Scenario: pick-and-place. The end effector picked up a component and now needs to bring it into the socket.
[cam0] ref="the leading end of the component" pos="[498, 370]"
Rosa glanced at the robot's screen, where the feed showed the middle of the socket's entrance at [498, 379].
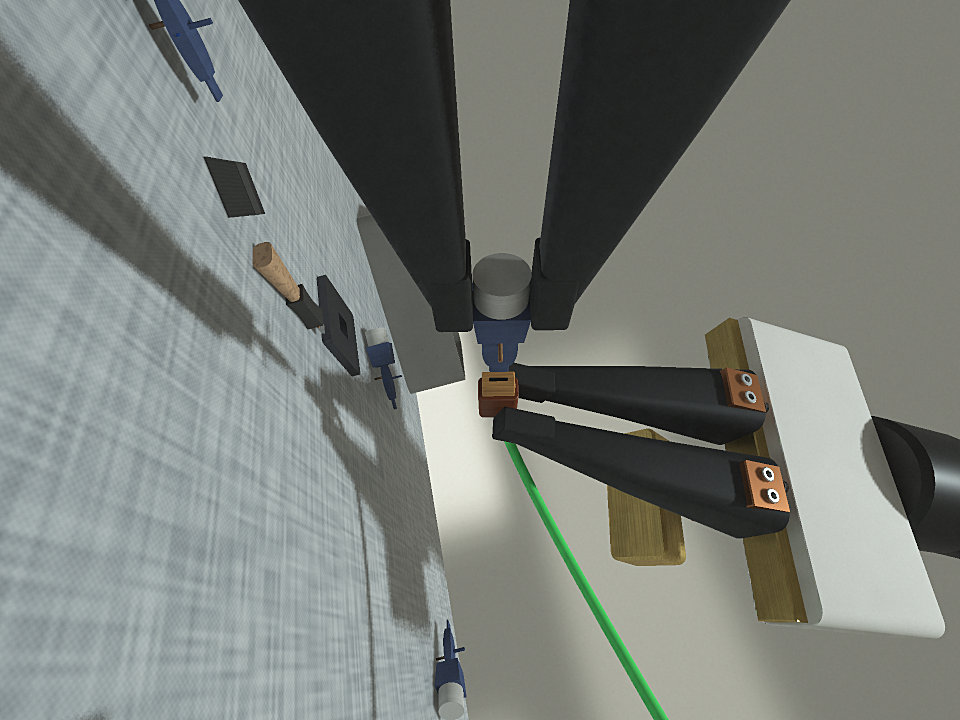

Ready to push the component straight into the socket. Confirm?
Yes. It's lined up and straight, so slide it straight in.
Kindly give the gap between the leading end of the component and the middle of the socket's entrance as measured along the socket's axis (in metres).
0.007 m
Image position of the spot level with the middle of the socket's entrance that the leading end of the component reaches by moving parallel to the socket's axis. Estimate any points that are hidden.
[498, 379]
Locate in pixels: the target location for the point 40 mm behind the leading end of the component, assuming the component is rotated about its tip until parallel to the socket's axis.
[501, 298]
